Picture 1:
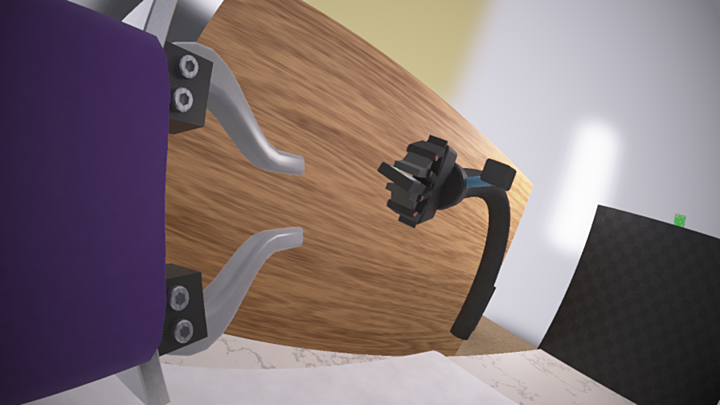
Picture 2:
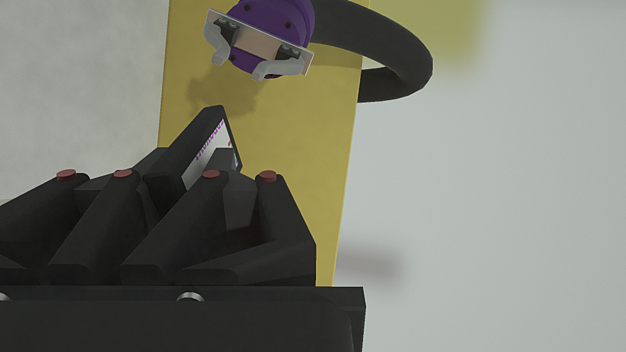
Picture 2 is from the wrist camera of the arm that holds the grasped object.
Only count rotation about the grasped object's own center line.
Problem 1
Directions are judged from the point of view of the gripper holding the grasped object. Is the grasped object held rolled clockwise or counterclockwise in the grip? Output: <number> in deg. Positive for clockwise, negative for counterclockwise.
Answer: -12
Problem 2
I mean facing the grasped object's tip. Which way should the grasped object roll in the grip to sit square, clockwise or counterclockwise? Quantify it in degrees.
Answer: 12° counterclockwise
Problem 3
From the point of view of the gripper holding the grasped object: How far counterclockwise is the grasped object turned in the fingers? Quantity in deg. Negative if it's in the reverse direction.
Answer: 12
